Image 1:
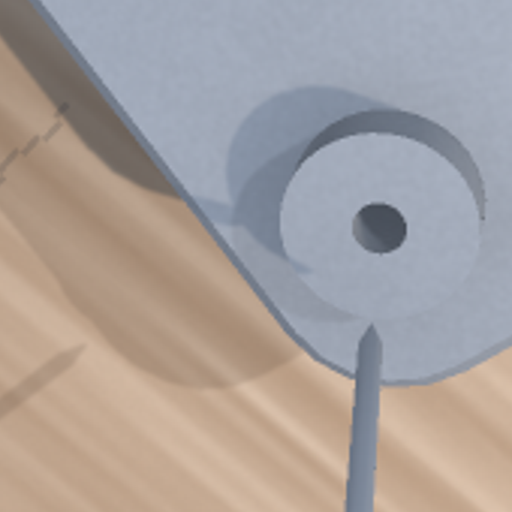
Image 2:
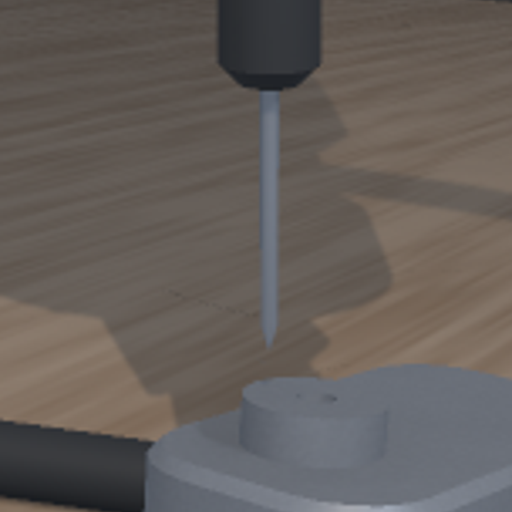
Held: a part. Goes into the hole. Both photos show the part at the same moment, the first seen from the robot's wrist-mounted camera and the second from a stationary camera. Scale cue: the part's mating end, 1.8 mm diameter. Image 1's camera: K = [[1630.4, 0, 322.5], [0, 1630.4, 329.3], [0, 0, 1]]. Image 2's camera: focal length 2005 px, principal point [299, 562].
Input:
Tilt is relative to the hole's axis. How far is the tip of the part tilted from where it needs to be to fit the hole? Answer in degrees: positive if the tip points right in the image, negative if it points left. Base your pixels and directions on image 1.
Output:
-6.5°

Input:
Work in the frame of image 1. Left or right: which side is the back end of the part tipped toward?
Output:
Right

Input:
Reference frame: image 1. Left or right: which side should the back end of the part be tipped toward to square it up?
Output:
Left

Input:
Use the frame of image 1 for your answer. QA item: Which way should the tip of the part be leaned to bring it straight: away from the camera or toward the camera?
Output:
The tip should be leaned 4.5° away from the camera.

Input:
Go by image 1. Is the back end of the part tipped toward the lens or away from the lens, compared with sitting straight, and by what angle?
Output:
Away from the lens, 4.5°

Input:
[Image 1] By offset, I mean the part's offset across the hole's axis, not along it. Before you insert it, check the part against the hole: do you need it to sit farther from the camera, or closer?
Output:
Closer

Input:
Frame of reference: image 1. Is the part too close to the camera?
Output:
No.

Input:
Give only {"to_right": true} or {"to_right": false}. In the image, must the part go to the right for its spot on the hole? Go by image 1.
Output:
{"to_right": false}

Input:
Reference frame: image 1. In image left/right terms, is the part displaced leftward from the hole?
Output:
No

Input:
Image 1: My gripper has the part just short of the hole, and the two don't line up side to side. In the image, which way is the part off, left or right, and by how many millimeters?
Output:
Right, 1.6 mm
